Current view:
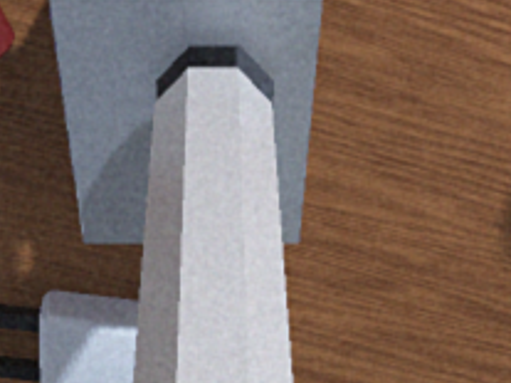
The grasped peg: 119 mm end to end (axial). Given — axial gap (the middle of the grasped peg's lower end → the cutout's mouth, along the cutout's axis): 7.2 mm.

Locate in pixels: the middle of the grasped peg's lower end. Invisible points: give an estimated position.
(213, 124)

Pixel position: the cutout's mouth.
(214, 105)

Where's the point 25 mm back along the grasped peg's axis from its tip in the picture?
(212, 194)

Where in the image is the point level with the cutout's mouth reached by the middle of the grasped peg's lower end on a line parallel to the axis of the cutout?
(213, 105)

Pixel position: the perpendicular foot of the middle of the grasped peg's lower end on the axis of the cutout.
(214, 124)

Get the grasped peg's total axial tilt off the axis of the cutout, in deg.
0
